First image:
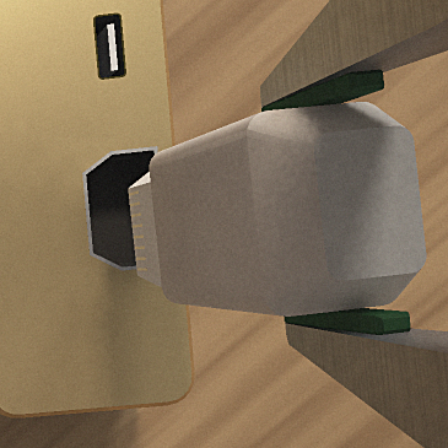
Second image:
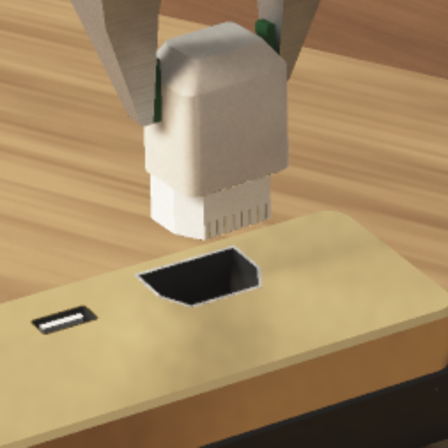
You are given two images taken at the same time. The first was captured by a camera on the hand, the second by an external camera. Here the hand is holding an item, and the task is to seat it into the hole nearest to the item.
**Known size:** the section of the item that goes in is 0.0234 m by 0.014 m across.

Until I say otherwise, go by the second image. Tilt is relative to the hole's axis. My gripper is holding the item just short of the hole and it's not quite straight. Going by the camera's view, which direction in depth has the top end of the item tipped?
Away from the camera
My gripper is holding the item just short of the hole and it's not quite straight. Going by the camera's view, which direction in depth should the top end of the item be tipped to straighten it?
Toward the camera
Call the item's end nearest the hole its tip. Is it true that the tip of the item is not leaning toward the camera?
No
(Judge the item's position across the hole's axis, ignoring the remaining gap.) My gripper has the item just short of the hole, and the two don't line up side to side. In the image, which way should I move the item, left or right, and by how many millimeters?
Left, 1.7 mm
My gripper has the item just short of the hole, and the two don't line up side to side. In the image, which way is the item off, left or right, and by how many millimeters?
Right, 1.7 mm
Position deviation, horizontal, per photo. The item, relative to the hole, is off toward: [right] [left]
Right
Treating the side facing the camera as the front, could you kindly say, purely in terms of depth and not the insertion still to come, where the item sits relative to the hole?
Behind it
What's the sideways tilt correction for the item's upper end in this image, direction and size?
Right, 5°
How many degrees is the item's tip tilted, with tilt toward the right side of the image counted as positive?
5°
